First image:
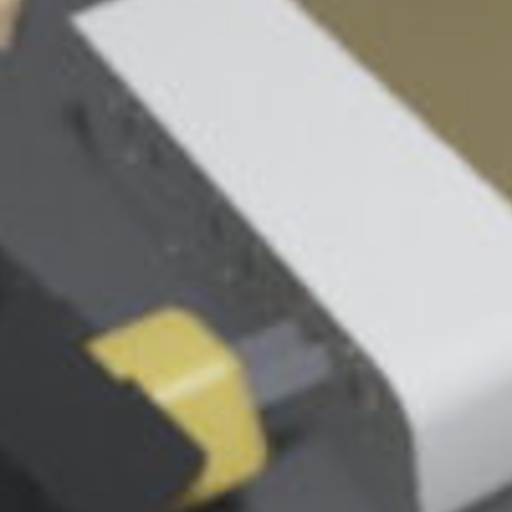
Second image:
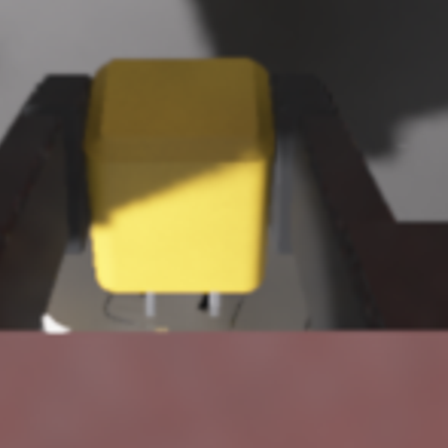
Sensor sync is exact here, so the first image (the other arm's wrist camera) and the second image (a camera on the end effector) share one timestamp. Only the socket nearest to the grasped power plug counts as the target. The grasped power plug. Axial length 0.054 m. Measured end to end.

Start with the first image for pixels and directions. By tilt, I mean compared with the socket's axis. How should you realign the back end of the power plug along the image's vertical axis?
Tilt it down
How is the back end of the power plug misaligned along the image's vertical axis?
Tilted up
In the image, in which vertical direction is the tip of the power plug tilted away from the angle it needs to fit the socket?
Down
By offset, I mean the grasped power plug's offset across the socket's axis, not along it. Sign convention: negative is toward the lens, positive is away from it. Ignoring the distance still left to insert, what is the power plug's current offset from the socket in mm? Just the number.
-1.9
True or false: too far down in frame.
False
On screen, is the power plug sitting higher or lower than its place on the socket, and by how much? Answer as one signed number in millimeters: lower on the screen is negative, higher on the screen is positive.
+5.4 mm
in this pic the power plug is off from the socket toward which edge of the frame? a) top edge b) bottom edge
a
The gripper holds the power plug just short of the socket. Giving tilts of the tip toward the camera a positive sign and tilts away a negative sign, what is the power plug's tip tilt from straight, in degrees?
+2°
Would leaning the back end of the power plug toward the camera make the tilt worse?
No
